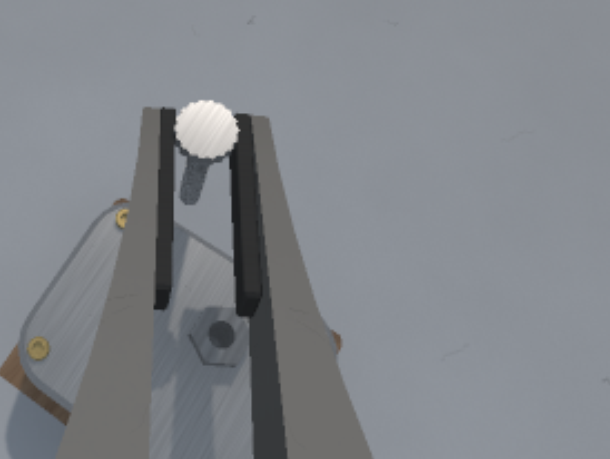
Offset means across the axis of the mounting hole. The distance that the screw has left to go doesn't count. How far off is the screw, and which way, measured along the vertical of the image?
25 mm toward the top
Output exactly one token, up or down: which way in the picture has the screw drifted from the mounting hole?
up
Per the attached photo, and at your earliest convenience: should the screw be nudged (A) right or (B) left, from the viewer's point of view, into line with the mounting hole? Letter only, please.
A
